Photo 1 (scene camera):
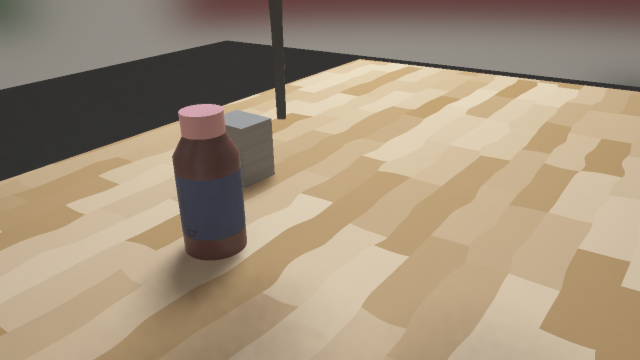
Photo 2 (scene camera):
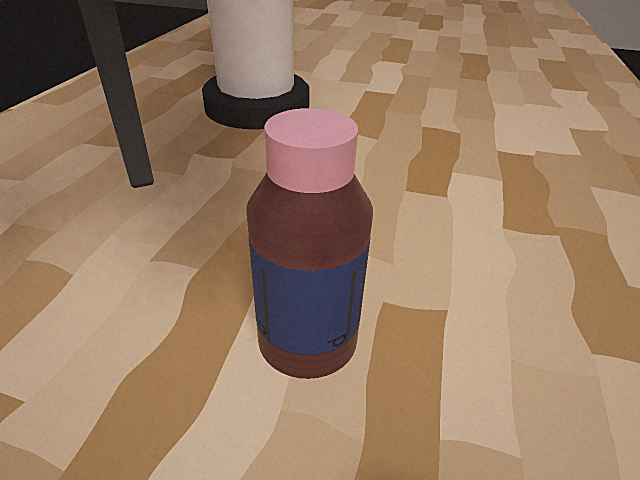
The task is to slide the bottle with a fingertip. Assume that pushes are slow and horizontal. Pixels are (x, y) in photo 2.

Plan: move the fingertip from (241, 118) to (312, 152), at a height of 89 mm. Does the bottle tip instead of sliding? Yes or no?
Yes
